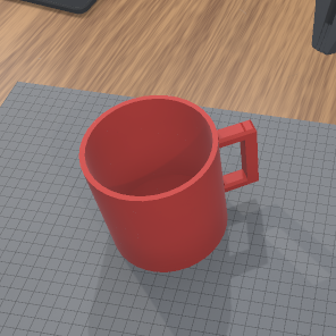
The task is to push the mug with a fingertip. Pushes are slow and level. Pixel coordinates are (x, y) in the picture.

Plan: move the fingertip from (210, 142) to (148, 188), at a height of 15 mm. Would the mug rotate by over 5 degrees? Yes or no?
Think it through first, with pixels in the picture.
In the picture, it goes mostly left.
The center of mass is at (170, 188). Projected to the push's height, it's at (175, 206).
The push's line passes above the center of mass.
Pushing left, above the center of mass, turns it counterclockwise.
Answer: Yes
